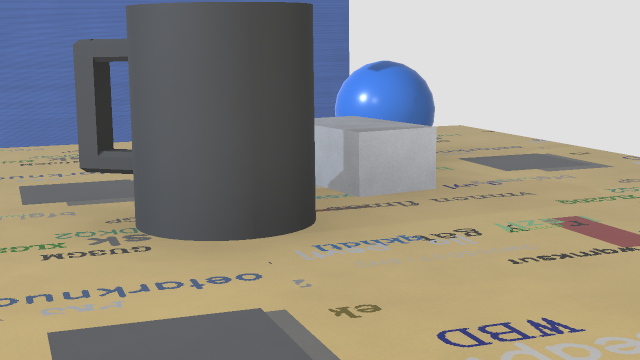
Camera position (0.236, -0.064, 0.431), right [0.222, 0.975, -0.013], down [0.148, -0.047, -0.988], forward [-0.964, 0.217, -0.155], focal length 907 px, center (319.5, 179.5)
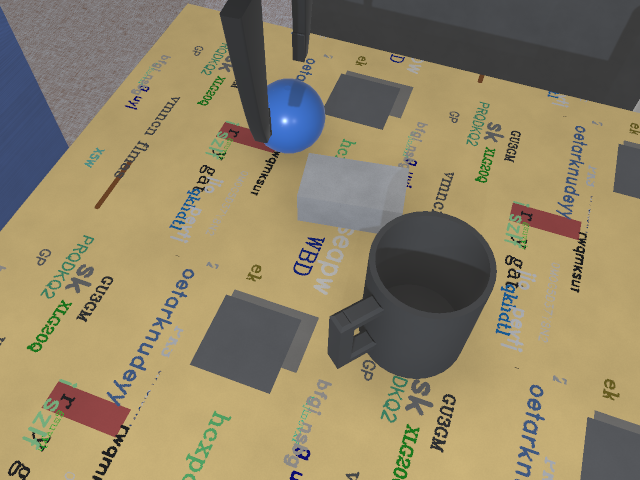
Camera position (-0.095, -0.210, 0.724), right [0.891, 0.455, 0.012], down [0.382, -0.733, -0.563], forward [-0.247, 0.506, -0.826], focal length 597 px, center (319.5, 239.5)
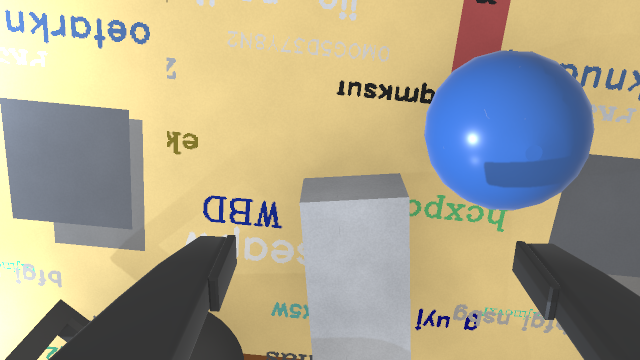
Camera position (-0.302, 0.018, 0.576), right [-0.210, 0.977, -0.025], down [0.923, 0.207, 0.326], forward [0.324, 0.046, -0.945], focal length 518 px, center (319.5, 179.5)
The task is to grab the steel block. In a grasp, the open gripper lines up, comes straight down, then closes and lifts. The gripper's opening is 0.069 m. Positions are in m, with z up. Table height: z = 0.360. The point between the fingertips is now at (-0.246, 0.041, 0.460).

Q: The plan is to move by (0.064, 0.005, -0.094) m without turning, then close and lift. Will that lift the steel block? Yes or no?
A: Yes
